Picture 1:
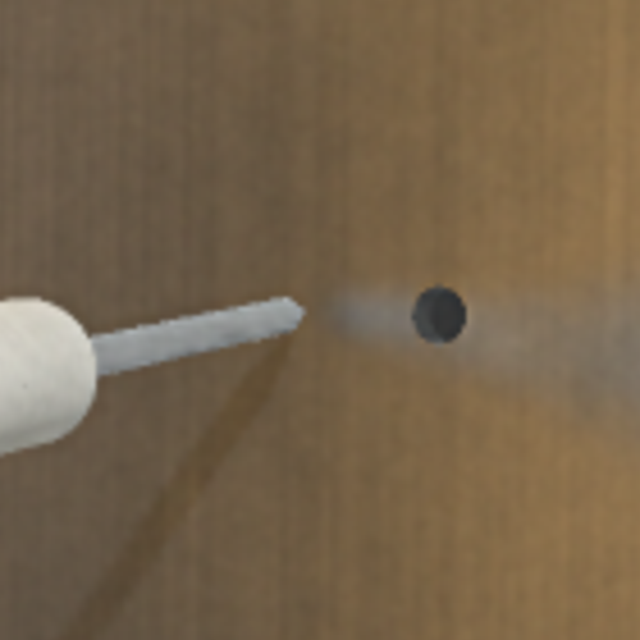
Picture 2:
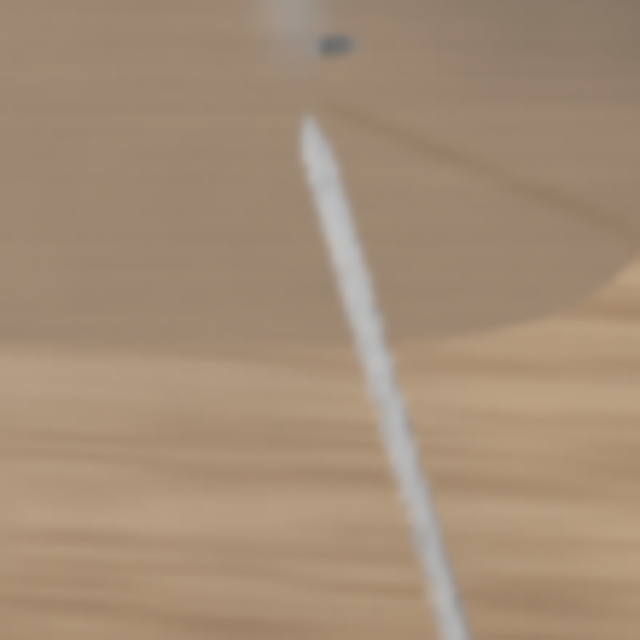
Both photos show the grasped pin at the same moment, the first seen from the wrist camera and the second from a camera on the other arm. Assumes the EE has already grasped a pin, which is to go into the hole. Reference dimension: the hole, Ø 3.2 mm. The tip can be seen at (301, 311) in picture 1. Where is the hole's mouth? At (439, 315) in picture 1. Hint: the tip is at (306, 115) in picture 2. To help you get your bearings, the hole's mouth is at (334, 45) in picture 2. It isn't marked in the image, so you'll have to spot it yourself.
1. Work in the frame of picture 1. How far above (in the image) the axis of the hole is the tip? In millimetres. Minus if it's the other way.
0.1
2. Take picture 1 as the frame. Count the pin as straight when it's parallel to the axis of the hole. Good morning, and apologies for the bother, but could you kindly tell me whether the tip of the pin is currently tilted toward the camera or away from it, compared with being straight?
Away
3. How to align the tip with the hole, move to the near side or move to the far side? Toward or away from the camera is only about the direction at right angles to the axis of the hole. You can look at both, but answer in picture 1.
Near side
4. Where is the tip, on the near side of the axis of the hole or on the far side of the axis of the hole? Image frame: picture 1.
Far side
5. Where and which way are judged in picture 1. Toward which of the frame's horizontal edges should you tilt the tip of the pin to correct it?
Toward the bottom edge
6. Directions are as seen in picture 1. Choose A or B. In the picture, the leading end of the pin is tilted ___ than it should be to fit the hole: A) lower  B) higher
B
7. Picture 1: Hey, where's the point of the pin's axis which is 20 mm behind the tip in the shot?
(171, 340)
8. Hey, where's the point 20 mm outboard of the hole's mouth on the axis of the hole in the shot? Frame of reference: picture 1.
(281, 313)
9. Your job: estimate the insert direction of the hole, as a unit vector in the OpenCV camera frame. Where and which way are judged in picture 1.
[0.26, -0.02, 0.97]
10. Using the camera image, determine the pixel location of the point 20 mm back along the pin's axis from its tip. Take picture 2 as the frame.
(388, 402)
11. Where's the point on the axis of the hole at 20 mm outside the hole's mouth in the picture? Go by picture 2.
(387, 351)
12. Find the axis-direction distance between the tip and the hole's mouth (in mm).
1.6
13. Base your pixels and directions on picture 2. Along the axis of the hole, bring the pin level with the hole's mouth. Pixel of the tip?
(302, 93)
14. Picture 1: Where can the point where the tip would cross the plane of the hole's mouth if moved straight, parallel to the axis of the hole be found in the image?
(313, 311)
